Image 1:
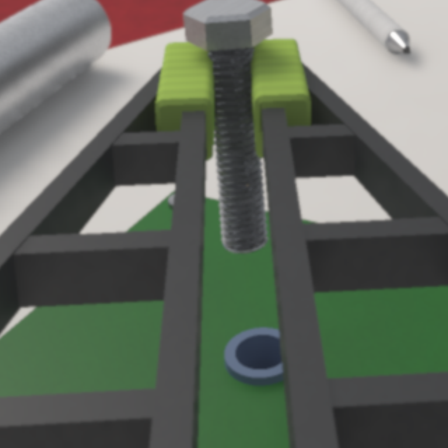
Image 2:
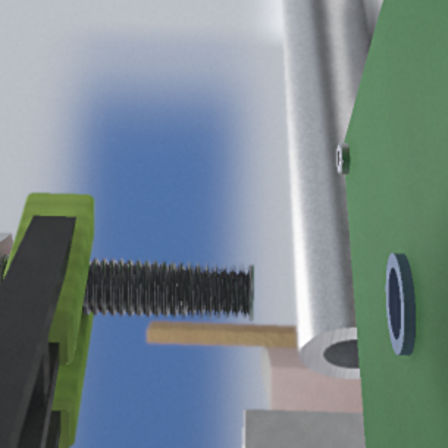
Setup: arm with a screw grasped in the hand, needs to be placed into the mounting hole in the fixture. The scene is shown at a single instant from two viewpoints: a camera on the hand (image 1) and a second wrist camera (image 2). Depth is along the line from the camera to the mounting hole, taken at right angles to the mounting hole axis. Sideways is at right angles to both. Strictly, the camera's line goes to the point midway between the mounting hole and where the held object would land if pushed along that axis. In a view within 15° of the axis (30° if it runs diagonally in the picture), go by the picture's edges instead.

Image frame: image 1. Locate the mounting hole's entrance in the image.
(261, 351)
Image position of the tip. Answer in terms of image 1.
(245, 242)
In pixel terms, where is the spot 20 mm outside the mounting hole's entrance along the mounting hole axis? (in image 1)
(255, 215)
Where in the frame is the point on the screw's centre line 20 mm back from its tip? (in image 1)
(234, 97)
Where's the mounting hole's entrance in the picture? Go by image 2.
(394, 302)
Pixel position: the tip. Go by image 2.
(253, 292)
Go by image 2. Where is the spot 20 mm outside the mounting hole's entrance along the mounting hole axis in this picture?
(206, 296)
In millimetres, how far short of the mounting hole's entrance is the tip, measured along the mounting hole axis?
14.8 mm
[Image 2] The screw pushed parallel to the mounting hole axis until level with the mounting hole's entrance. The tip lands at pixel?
(389, 297)
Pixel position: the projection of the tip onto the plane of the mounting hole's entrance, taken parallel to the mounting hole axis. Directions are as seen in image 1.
(250, 341)
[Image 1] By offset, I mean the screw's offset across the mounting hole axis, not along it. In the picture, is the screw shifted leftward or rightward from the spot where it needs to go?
It's shifted leftward.
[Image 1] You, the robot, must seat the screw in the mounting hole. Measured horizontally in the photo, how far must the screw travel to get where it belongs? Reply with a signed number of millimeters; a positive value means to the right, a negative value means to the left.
+1.5 mm
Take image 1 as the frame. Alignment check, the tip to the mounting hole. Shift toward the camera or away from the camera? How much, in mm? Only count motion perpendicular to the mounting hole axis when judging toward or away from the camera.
2.2 mm toward
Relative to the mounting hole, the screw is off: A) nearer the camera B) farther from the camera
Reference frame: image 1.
B
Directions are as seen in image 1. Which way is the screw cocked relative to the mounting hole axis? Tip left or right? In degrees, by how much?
1 degree right
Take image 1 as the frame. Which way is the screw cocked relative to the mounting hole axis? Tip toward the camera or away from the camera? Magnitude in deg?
2 degrees toward
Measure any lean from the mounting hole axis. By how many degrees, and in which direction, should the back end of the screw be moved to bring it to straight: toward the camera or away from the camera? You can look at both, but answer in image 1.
2°, toward the camera
